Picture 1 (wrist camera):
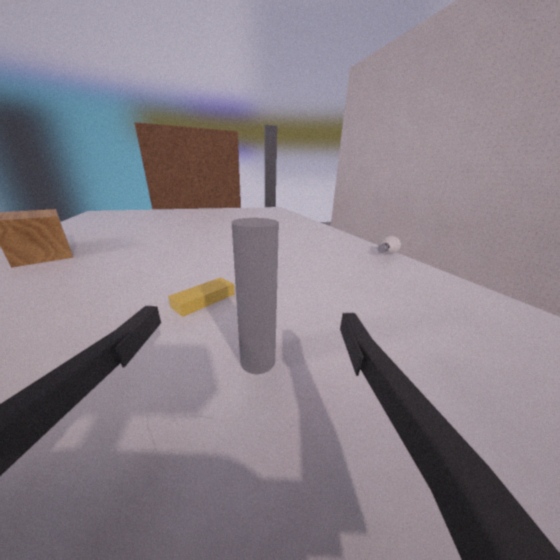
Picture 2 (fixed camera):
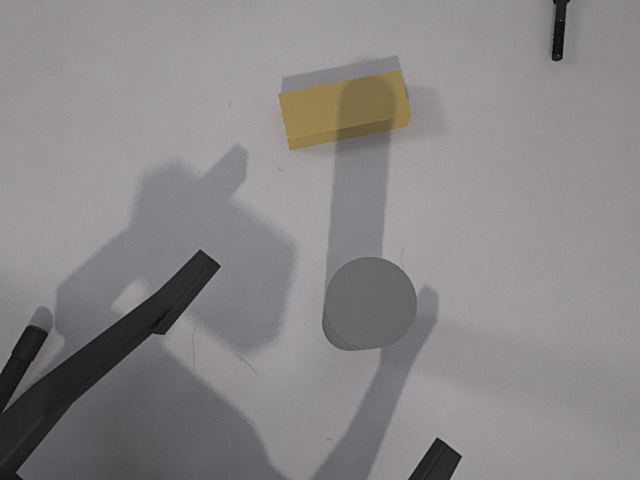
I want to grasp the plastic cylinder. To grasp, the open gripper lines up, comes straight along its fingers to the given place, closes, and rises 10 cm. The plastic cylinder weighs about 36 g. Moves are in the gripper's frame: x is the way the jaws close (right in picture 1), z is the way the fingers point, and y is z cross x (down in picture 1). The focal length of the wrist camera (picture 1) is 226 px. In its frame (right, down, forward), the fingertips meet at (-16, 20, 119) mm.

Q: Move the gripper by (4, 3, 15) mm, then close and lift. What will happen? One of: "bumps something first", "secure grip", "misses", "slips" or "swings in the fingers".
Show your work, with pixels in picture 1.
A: Open fingertips: (180, 304) and (342, 310)
Their height above the table: 42 mm
Way in: clear.
The fingers overlap it by 11 mm from their tips.
Width at the pads: 23 mm
Once gripped, the pads press on it about 5° from head-on.
Weight: about 36 g
Center of mass: (256, 301)
The pads can hold that.
Answer: secure grip

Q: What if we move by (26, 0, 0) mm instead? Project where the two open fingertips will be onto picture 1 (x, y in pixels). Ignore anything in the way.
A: (210, 316) and (391, 322)

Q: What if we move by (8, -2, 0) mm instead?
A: (175, 311) and (357, 317)

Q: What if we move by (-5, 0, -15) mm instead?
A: (133, 332) and (338, 339)

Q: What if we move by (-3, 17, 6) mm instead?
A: (165, 333) and (329, 338)

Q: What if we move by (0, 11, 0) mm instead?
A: (163, 332) and (337, 338)

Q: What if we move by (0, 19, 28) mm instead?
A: (186, 314) and (327, 319)

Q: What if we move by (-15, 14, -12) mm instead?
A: (123, 349) and (311, 356)
